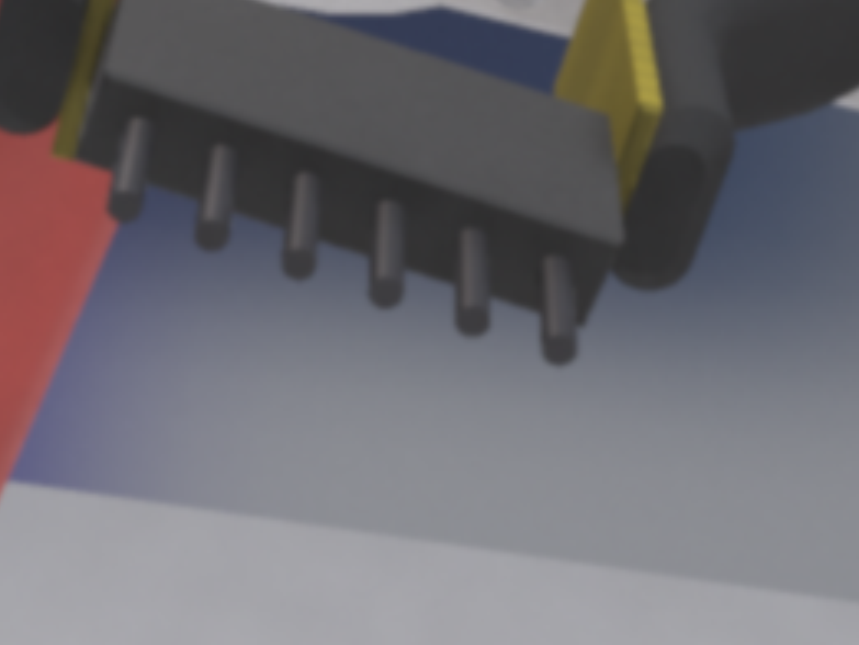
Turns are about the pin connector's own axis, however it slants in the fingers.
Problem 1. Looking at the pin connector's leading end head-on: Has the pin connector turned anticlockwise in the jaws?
no
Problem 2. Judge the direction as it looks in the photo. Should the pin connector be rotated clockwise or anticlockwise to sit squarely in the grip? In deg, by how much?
anticlockwise, 4°
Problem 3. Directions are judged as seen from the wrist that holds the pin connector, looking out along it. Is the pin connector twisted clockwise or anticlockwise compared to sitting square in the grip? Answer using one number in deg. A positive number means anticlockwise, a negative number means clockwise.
4
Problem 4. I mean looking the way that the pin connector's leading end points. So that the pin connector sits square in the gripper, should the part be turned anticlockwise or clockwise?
clockwise
